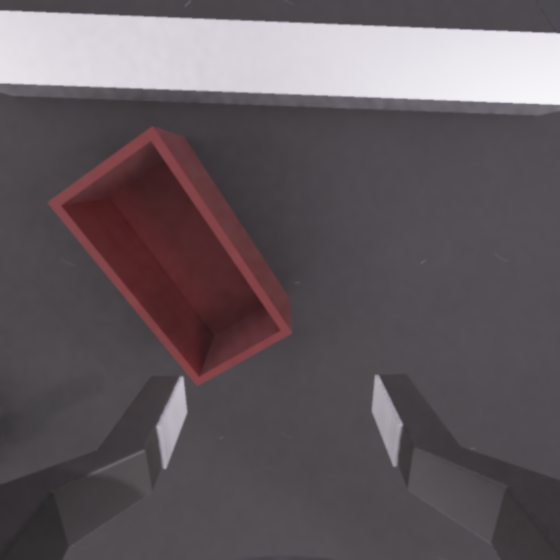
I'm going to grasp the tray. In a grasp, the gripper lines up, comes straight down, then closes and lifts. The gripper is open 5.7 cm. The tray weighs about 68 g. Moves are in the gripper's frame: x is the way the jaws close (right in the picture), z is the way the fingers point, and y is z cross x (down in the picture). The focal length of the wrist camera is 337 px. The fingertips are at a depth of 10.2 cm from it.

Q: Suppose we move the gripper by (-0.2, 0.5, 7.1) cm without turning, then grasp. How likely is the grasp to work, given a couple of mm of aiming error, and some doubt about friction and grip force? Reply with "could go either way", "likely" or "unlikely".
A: likely
